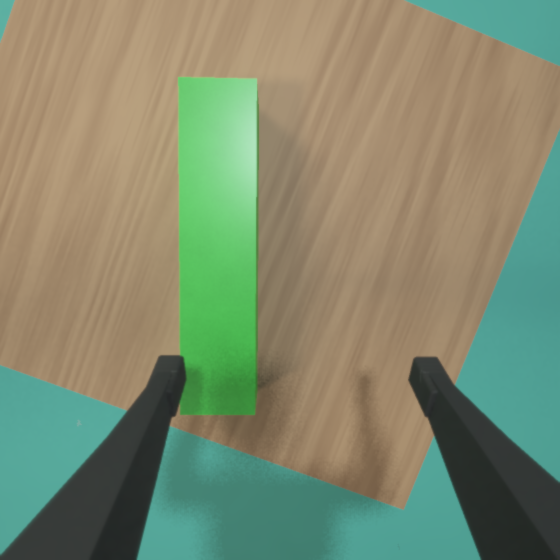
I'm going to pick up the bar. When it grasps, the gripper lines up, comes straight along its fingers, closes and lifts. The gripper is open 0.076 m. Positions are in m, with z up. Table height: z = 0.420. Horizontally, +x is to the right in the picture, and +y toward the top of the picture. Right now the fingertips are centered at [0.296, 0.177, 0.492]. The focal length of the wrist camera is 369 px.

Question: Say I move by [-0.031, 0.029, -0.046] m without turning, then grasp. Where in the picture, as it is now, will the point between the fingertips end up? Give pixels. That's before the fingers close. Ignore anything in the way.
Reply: [223, 277]

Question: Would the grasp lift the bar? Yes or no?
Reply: Yes

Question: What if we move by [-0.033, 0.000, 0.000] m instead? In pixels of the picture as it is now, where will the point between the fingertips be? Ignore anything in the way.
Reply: [200, 368]

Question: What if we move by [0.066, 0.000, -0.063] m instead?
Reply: [418, 331]

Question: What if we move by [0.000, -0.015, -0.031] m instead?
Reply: [293, 381]

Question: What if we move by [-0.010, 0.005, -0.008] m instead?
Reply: [269, 346]
